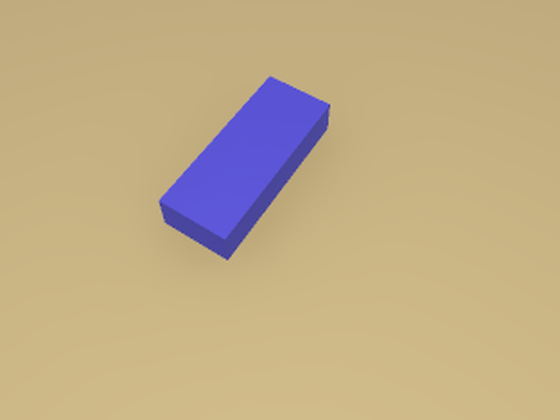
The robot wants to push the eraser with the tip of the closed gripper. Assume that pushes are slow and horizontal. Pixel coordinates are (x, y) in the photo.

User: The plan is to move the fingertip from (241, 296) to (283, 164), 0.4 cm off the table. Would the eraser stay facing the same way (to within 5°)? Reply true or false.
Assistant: true
